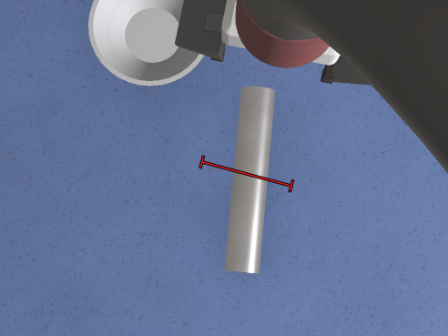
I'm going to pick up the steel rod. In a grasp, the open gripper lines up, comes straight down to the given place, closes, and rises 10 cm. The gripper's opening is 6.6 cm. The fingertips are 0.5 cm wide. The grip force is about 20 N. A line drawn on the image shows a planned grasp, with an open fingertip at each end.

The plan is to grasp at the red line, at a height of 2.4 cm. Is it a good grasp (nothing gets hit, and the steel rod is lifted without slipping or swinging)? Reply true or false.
false
